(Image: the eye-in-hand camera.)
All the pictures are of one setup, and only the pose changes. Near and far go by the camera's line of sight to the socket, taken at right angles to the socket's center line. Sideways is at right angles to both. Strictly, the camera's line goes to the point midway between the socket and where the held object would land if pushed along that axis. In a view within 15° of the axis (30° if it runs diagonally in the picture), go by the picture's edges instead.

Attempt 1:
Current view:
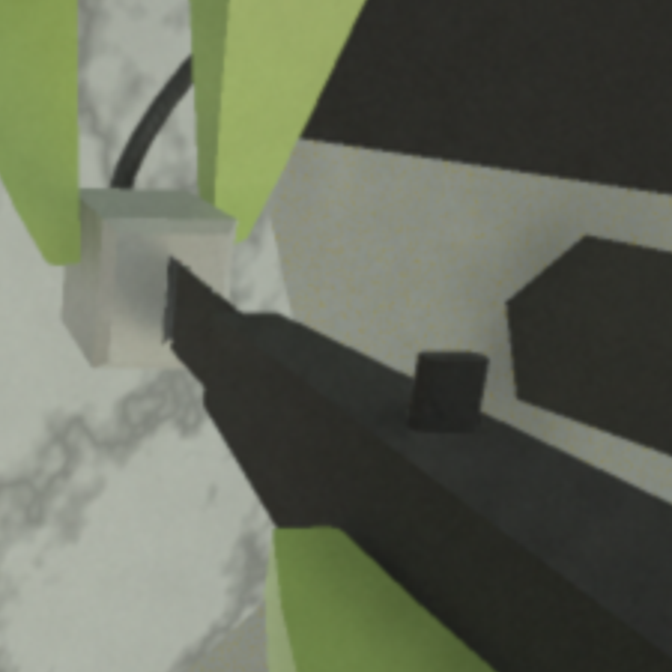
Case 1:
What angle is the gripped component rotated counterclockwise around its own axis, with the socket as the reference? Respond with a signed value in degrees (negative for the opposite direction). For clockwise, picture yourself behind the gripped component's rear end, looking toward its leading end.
0

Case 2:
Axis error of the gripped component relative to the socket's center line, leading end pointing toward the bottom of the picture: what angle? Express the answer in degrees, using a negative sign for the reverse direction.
0

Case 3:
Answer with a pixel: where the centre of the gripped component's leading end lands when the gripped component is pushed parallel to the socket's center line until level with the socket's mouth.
[176, 300]

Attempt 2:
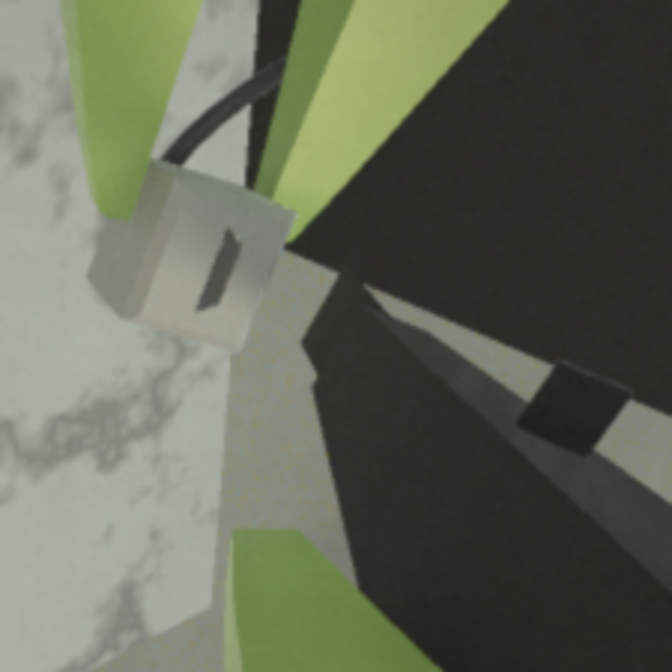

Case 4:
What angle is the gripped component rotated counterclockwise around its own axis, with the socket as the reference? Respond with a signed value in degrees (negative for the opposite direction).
-3

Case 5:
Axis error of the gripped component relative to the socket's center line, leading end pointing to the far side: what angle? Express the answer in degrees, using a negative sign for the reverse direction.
13

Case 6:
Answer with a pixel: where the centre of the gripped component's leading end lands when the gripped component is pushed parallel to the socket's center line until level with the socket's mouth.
[303, 289]

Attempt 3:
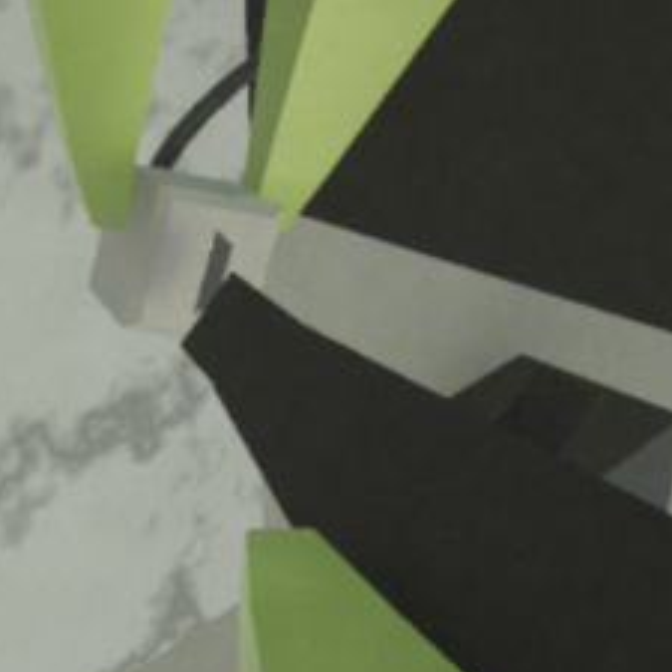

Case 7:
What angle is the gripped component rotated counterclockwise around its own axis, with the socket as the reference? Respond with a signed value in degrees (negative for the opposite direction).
-20

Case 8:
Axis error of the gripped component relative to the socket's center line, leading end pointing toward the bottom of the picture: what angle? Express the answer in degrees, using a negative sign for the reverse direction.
0

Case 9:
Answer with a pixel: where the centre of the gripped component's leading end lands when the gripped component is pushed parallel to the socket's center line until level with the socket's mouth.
[191, 294]

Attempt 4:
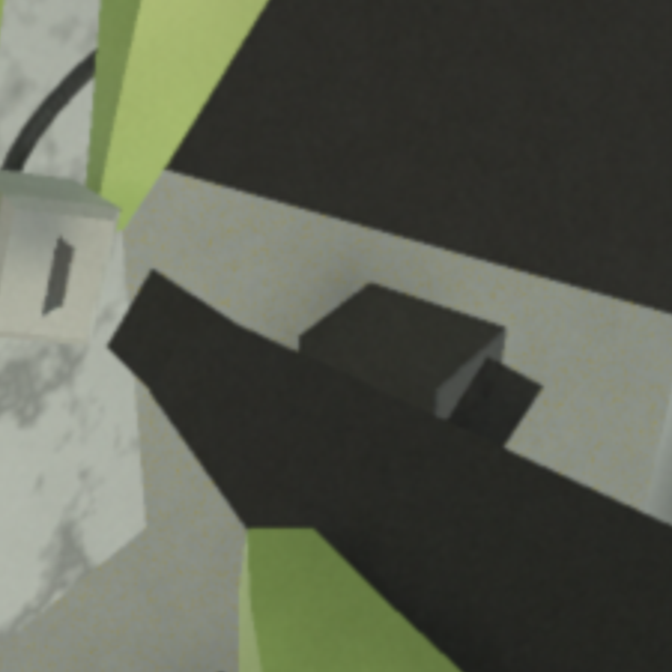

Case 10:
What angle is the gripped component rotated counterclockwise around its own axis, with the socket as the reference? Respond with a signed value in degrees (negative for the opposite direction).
-19

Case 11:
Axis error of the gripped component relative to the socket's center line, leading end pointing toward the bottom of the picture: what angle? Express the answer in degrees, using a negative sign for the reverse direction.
2

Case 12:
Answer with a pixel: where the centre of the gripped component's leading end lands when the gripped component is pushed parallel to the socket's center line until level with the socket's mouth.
[97, 278]

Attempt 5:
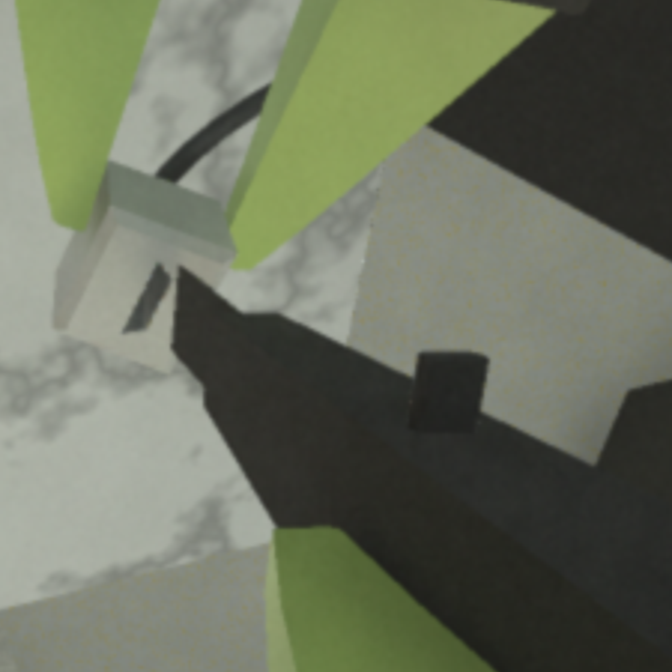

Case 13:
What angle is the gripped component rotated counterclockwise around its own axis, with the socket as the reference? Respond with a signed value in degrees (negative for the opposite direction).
18

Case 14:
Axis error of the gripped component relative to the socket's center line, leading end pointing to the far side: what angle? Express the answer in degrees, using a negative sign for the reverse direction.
6

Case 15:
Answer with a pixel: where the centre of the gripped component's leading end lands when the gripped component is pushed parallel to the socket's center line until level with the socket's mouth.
[179, 286]

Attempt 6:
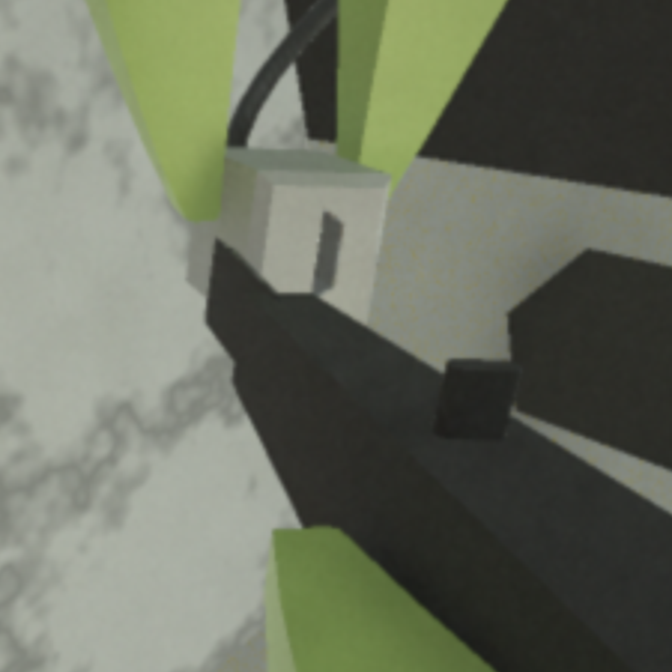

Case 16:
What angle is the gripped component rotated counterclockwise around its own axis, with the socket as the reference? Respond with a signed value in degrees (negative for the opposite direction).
1

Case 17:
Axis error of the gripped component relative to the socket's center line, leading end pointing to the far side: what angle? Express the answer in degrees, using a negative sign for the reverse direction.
0

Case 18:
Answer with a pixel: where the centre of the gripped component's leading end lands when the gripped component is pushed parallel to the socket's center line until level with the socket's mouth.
[212, 274]

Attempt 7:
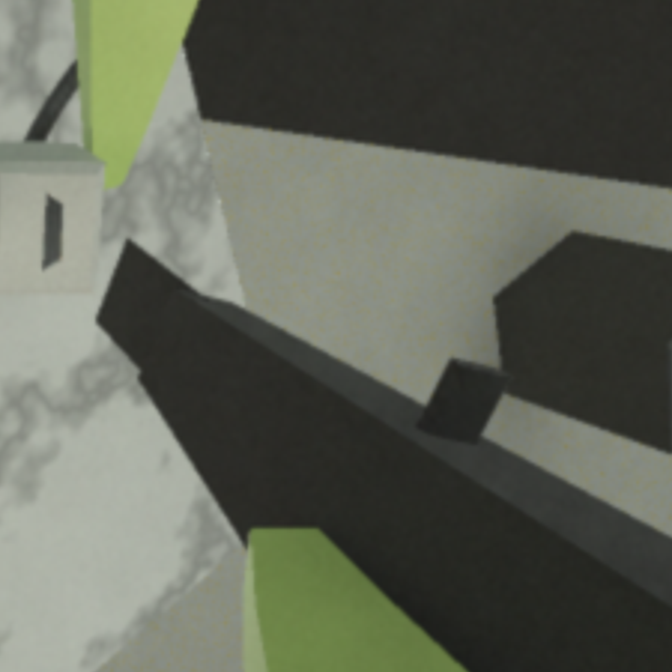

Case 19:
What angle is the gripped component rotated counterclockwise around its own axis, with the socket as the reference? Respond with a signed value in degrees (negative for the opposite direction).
-16

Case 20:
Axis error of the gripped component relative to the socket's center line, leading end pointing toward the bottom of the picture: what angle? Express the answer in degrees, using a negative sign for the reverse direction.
-5

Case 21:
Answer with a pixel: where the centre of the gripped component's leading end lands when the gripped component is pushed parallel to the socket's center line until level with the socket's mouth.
[74, 234]
